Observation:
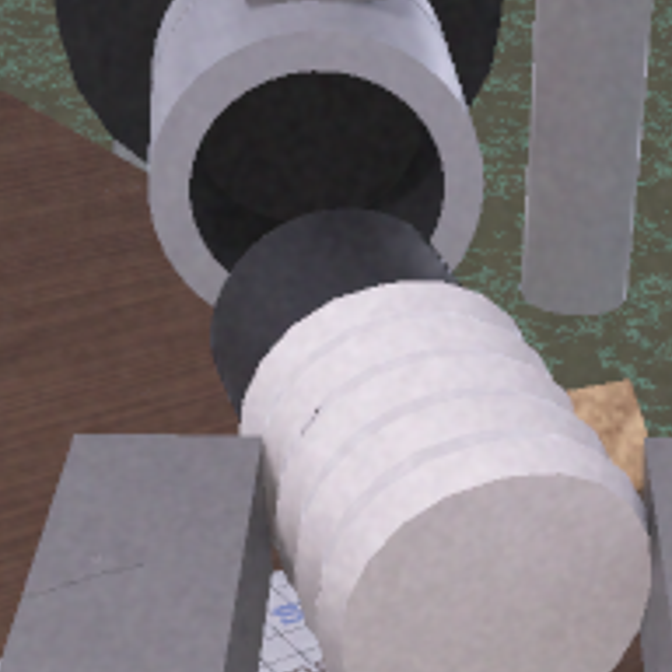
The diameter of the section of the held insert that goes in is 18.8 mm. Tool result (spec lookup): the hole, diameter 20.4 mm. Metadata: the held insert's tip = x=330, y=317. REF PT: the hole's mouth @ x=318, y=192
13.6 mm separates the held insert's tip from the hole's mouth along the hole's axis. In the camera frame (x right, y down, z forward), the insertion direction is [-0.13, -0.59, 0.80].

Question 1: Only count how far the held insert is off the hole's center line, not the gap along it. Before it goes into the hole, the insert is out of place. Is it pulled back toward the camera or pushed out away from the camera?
Pushed out

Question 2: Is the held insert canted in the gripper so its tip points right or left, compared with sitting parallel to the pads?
left

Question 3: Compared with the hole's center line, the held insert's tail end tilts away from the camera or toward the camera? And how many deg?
1° away

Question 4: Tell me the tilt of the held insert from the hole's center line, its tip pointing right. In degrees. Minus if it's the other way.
-12

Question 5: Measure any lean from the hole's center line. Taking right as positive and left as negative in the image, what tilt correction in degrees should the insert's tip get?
12°

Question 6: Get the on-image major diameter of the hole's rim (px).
255

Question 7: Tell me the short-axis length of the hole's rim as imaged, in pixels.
232

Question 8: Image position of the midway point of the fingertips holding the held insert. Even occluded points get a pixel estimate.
x=452, y=506

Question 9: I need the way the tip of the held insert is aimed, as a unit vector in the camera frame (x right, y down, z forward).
[-0.33, -0.57, 0.75]

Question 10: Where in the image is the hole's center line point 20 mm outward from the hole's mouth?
x=336, y=318

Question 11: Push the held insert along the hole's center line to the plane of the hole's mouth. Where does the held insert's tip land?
x=318, y=234

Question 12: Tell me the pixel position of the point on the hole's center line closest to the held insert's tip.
x=330, y=274
